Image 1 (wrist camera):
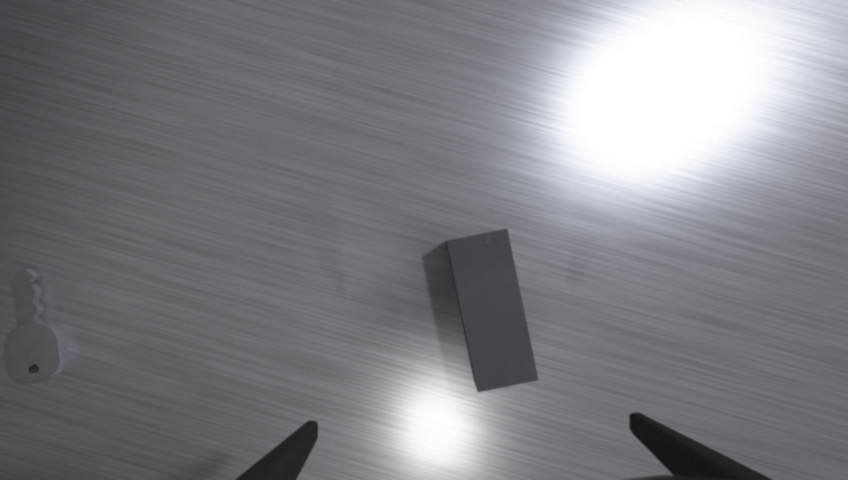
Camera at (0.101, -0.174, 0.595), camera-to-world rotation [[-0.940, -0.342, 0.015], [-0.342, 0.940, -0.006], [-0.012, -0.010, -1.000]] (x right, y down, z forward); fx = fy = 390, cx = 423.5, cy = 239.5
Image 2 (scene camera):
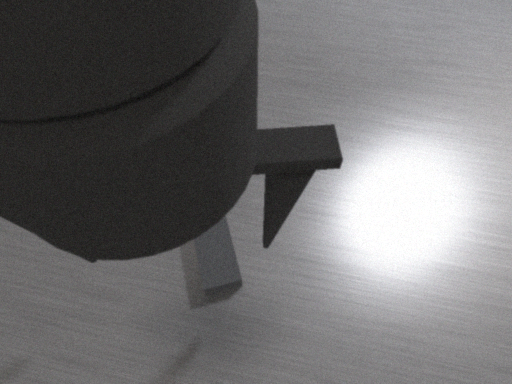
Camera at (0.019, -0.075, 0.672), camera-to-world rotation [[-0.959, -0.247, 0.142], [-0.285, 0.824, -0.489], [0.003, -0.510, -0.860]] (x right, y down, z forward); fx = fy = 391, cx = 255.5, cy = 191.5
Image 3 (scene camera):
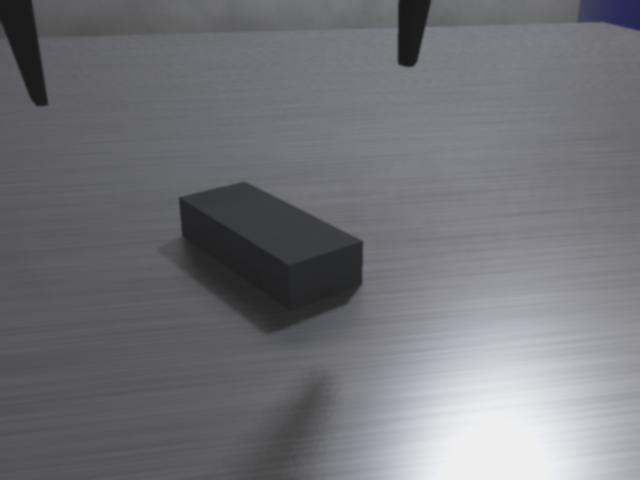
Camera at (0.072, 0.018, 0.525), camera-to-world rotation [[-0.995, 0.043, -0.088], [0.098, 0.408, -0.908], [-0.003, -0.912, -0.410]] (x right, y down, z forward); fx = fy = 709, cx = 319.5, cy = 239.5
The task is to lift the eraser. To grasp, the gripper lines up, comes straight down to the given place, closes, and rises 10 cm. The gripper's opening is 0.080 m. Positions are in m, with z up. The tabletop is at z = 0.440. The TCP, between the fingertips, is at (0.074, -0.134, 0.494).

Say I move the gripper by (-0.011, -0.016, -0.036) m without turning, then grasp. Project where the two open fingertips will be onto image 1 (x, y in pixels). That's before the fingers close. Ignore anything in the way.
(391, 349) and (620, 343)

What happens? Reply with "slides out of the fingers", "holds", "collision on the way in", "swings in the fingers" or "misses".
misses

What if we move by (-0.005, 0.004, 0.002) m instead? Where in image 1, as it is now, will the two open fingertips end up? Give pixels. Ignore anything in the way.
(328, 456) and (647, 449)

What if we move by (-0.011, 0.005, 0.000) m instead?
(351, 461) and (663, 453)
